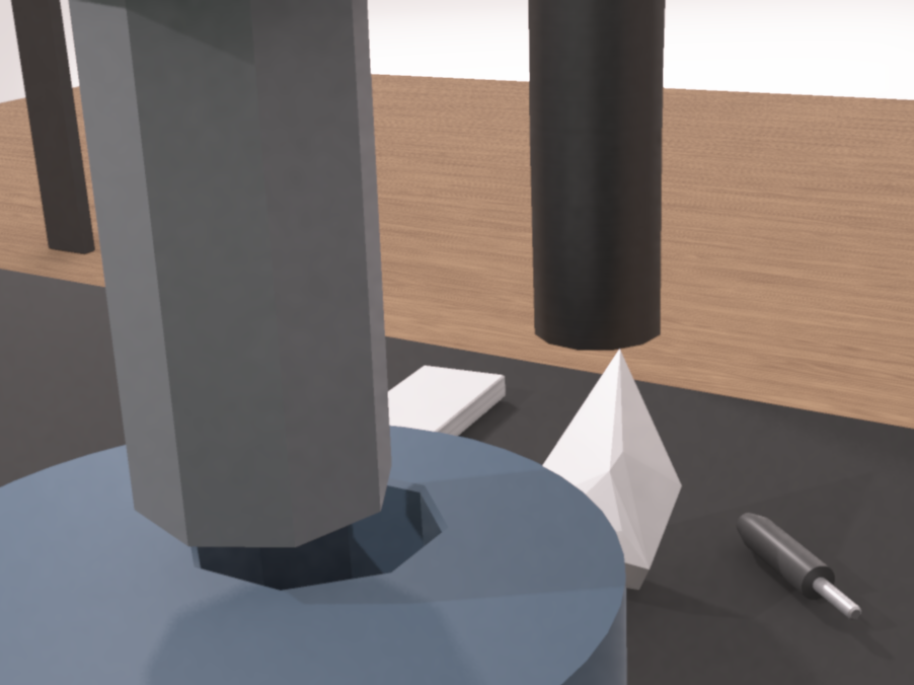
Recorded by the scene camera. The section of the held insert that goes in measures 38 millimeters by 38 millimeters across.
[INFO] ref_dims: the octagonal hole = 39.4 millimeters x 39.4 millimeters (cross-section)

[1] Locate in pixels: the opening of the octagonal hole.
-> [315, 524]

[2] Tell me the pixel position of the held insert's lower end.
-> [266, 486]

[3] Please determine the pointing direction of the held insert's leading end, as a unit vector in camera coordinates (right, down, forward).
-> [0.04, 0.93, 0.37]

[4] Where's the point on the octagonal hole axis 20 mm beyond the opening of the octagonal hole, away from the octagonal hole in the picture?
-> [305, 412]

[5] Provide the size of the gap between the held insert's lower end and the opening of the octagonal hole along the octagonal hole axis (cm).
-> 1.17 cm

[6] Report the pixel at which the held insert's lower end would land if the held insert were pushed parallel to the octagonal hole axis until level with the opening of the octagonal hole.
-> [273, 553]

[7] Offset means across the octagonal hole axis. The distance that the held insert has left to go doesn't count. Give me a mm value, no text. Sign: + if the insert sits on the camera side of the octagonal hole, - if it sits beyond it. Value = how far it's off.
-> 8.9

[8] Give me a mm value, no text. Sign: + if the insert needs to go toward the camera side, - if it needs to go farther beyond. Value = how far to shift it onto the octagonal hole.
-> -8.9

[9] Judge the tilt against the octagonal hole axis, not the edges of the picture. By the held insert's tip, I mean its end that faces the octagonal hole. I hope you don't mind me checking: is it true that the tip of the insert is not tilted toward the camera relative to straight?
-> Yes

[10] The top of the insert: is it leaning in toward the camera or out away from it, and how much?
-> In toward the camera, 2 degrees
